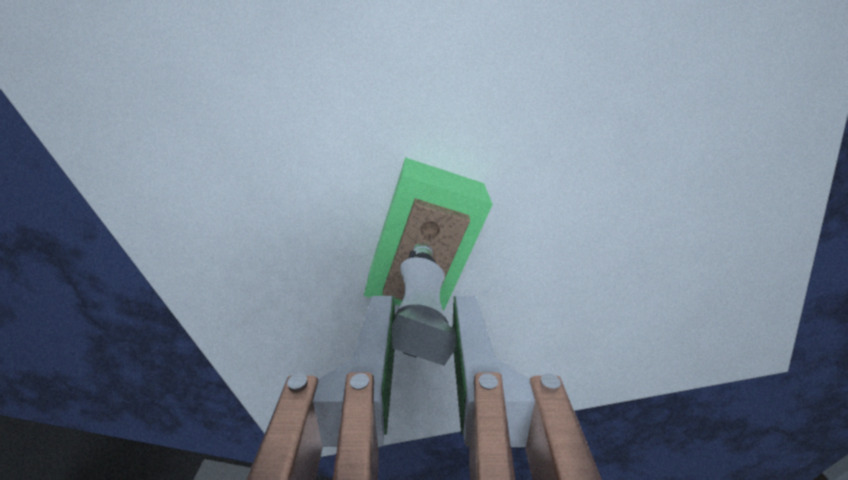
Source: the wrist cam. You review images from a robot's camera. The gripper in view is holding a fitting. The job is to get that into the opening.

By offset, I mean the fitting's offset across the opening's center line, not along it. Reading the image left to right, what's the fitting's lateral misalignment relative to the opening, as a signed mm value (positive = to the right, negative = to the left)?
-4 mm
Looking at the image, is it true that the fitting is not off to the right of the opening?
Yes
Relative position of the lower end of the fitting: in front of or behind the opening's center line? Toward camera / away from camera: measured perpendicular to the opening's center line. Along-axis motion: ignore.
In front
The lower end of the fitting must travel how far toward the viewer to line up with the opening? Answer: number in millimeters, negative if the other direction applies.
-1
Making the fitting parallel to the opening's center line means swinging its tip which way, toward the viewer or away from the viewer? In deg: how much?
0 degrees
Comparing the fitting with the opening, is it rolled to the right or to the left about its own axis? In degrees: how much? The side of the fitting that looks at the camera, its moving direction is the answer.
6 degrees right
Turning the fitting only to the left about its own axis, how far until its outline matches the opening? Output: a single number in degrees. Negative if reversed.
6
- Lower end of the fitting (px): x=422, y=250
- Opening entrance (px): x=430, y=230
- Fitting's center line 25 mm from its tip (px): x=422, y=283
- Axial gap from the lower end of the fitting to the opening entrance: 23 mm
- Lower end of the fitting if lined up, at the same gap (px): x=430, y=253
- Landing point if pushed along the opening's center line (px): x=422, y=227
